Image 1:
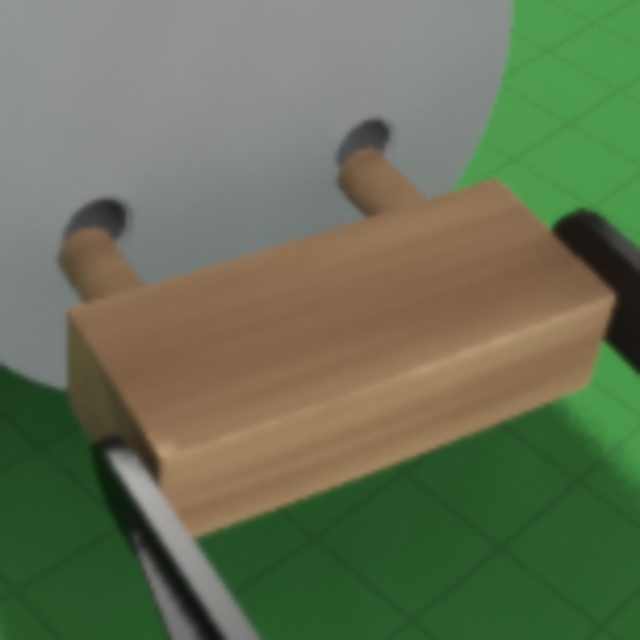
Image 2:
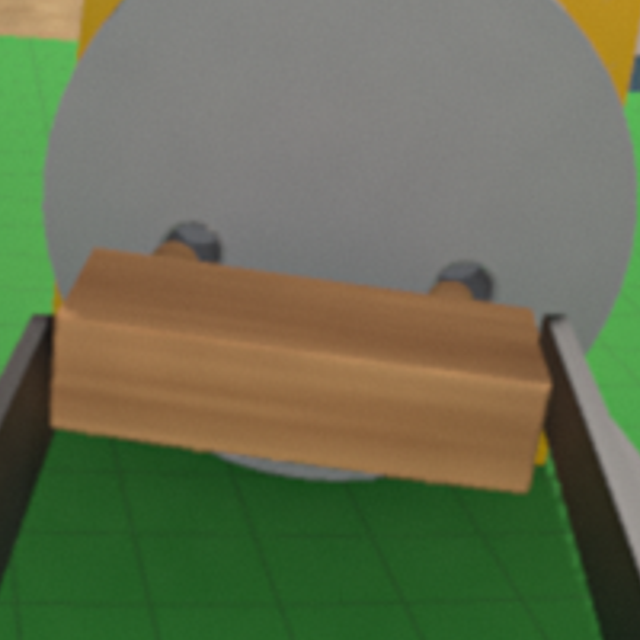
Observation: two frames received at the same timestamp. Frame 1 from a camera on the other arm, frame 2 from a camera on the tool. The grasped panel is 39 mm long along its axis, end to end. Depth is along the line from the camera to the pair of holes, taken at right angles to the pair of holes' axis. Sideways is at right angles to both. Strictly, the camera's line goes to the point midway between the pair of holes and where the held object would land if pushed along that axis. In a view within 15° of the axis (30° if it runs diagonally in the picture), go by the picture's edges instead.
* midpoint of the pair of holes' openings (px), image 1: (238, 188)
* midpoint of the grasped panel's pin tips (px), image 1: (226, 207)
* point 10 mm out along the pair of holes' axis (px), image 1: (282, 236)
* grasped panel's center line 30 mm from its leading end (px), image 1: (358, 368)
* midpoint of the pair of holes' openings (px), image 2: (328, 273)
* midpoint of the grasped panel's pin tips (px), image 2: (311, 284)
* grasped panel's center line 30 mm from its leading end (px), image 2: (299, 377)
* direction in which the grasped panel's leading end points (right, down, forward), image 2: [0.04, -0.33, 0.94]
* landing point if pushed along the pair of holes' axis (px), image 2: (311, 281)
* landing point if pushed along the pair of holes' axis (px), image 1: (222, 203)
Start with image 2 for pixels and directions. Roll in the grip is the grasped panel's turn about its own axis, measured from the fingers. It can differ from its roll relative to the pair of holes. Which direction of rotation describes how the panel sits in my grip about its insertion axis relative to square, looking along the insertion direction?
Clockwise
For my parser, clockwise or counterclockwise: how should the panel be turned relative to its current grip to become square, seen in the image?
counterclockwise
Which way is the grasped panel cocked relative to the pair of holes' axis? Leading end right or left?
right
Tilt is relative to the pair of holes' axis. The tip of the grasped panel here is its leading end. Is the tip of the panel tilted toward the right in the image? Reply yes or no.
yes
